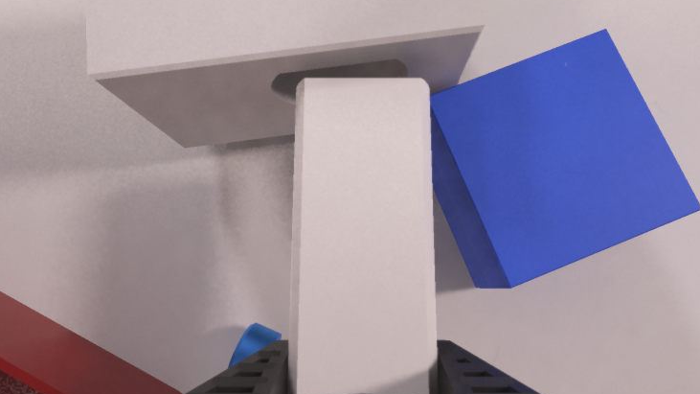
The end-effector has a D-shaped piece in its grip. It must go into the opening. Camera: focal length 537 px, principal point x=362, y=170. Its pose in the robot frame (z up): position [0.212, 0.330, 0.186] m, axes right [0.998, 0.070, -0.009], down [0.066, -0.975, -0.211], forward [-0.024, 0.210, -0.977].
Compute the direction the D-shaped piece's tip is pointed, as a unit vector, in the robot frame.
[-0.07, 1.00, -0.01]
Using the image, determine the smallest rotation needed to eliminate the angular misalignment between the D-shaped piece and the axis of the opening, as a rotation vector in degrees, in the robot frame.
[1, 0, 7]
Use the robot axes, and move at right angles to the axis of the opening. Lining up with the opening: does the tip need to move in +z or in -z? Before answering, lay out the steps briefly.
Move right ≈ -5.2 mm, along [0.98, 0.20, 0.02]
Move away from the camera ≈ 5.9 mm, along [0.02, 0.00, -1.00]
z: -5.2 × 0.02 + 5.9 × -1.0 = -6.0 mm
=> -z
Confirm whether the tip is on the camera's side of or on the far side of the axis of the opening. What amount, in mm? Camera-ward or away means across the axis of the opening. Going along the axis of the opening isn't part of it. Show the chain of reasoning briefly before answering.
Tip at x=362, y=92, opening at x=340, y=82
Gap along the axis ≈ 5.6 mm
Pushed straight in, it lands at x=359, y=71
Its miss has a component of 9.1 px towards the camera
Scale that way ≈ 1.54 px/mm
Offset = 9.1 / 1.54 = 5.9 mm
=> Camera's side, 5.9 mm
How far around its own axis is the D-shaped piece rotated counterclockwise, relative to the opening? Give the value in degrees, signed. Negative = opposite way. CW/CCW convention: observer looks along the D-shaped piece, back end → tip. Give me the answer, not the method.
-1
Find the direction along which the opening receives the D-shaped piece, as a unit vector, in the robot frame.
[-0.20, 0.98, 0.00]
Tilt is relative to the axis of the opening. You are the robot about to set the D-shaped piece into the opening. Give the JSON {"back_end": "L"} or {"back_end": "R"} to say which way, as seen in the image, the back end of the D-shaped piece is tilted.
{"back_end": "L"}
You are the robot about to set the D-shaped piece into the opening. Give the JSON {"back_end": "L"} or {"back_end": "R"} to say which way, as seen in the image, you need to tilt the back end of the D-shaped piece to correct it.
{"back_end": "R"}
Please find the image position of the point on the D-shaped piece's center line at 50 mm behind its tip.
x=362, y=306
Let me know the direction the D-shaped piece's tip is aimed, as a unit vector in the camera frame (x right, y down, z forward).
[0.00, -0.98, 0.22]
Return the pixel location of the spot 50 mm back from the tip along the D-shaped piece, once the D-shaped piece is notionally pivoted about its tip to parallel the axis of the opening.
x=391, y=304
